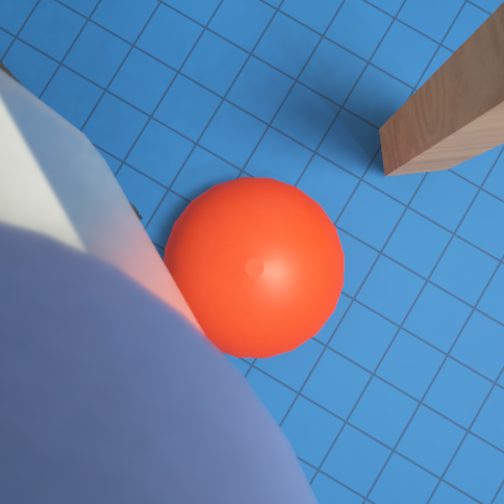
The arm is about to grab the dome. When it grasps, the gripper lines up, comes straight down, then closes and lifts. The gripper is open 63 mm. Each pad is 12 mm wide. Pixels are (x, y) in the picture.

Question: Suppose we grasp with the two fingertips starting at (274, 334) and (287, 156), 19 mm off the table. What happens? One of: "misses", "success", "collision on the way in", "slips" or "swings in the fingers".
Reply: collision on the way in
